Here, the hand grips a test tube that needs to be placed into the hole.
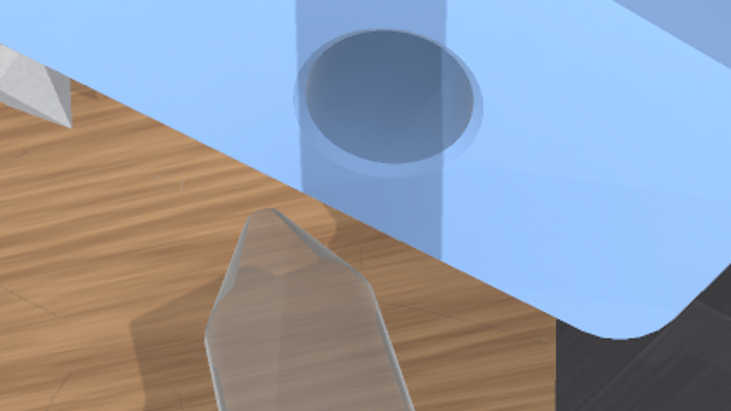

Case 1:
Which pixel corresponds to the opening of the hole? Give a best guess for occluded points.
(388, 105)
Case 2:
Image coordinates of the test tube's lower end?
(264, 223)
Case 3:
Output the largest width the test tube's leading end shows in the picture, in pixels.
41 px
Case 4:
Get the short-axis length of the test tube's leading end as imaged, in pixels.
29 px
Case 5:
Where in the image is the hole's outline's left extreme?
(304, 88)
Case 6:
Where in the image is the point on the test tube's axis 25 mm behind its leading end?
(308, 383)
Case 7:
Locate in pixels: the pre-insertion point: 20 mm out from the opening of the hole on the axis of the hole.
(367, 228)
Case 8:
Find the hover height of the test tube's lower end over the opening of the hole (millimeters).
5.2 mm
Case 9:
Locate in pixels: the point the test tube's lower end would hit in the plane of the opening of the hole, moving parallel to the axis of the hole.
(272, 193)
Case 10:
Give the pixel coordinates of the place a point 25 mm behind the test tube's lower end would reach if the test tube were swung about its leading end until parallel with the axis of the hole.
(220, 395)
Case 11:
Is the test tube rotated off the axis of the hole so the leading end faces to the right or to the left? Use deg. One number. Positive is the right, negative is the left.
-20
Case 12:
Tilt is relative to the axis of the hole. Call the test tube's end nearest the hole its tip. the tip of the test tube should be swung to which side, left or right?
right
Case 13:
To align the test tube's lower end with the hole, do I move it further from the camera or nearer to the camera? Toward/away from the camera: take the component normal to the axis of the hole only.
Nearer
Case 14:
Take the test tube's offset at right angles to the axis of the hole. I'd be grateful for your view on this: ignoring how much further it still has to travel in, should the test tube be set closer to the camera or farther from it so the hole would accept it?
closer
